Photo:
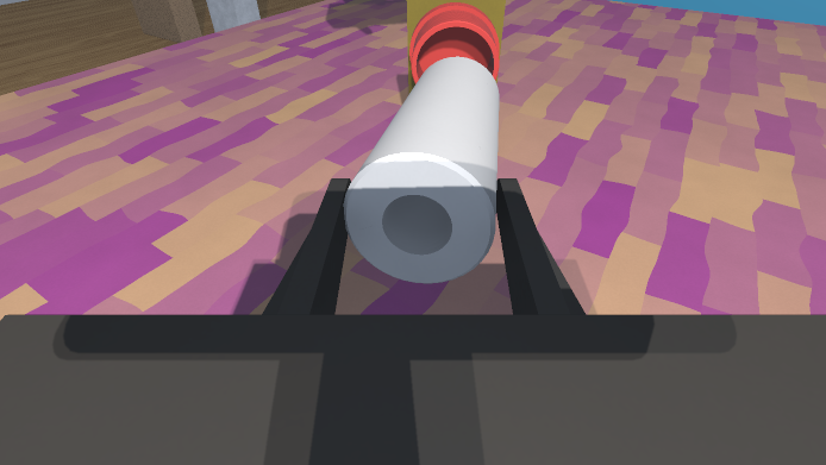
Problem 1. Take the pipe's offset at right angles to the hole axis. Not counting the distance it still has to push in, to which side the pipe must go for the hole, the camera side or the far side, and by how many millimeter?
To the camera side, 3.7 mm.
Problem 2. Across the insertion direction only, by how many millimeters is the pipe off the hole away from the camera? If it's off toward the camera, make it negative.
+3.7 mm
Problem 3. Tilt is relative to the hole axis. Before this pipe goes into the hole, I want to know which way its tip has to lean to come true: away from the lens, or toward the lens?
Toward the lens
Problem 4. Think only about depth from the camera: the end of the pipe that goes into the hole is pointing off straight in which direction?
Away from the camera
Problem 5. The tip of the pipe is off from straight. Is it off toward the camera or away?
away
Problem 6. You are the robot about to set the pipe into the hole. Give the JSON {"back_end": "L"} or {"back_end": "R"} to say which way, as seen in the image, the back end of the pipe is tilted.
{"back_end": "L"}
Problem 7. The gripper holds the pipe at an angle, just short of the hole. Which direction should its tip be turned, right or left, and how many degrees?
Left, 6 degrees
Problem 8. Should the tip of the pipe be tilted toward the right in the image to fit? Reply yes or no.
no
